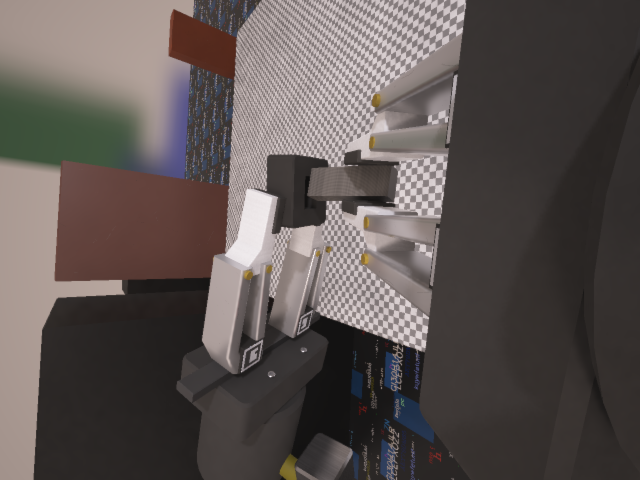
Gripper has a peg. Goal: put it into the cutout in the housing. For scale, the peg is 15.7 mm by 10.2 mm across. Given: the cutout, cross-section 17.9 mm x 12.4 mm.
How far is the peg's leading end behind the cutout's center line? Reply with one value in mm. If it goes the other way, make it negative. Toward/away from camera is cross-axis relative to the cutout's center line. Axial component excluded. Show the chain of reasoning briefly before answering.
Tip at (314, 184), cutout at (311, 192)
Gap along the axis ≈ 0.7 mm
Pushed straight in, it lands at (313, 184)
Its miss has a component of 1.9 px away from the viewer
Scale that way ≈ 0.98 px/mm
Offset = 1.9 / 0.98 = 1.9 mm
Final answer: +1.9
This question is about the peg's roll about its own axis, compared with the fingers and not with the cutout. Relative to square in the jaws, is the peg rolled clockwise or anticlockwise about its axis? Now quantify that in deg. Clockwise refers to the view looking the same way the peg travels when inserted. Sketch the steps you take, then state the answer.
Across its tip, its midline runs from (312, 198) to (316, 171)
Square in the fingers, that would run from (314, 198) to (314, 170)
So it's rolled about 17° clockwise
Final answer: 17 degrees clockwise
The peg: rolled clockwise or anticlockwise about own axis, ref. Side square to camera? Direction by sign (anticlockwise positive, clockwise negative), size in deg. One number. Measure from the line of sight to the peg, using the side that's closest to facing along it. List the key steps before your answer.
Across its tip, its midline runs from (312, 198) to (316, 171)
Square to the camera, that would run from (314, 198) to (314, 170)
So it's rolled about 18° clockwise
Final answer: -18
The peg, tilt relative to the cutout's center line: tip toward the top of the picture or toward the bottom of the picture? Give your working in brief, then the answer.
Tip at (314, 184)
30 mm back along its center line: (363, 183)
If it were straight, that would be at (363, 187)
The difference has a component of 3.4 px toward the top of the picture
At about 1.99 px/mm, that's 3.4 / 1.99 = 1.7 mm
Its tail end leans asin(1.7 / 30) = 3° that way, so its tip points toward the bottom of the picture
Final answer: Down
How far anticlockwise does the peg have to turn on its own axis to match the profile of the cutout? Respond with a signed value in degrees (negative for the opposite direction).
+17
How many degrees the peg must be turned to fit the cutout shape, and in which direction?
17° counterclockwise
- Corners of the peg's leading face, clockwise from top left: (311, 168), (321, 174), (316, 200), (307, 195)
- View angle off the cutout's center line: 57 degrees
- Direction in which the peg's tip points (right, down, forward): [-0.85, -0.08, 0.52]
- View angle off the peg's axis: 57 degrees
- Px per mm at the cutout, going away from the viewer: 1.0
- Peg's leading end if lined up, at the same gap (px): (312, 192)
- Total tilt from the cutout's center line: 3 degrees
